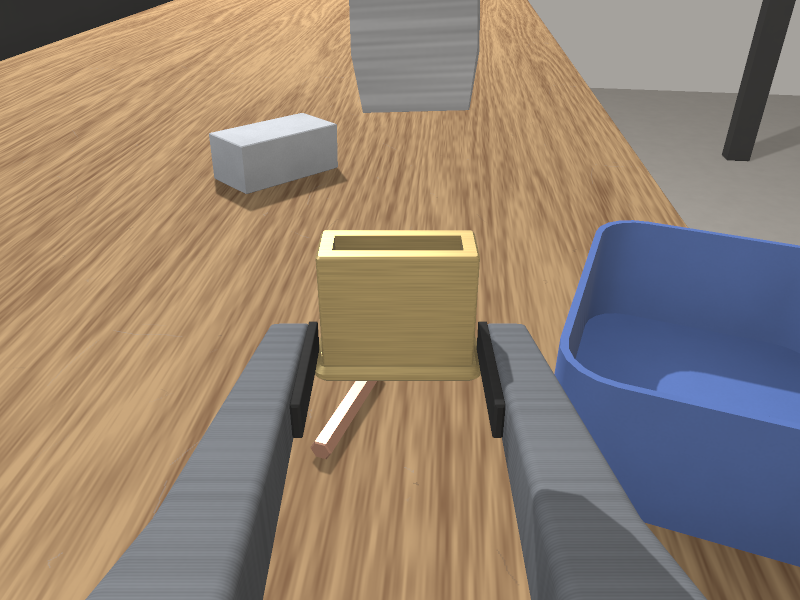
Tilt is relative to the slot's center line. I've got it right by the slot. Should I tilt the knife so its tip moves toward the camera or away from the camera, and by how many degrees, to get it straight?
Tip away from the camera, 16.1°
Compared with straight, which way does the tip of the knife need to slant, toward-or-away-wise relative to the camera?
Away from the camera
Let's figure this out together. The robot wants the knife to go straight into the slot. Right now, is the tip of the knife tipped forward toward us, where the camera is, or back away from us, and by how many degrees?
Forward toward us, 16.1 degrees.
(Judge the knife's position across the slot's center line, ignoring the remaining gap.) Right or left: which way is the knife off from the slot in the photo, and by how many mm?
Right, 2.6 mm
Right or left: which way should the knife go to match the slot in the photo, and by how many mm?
Left, 2.6 mm
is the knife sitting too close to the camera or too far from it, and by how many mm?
too close to the camera, 4.4 mm
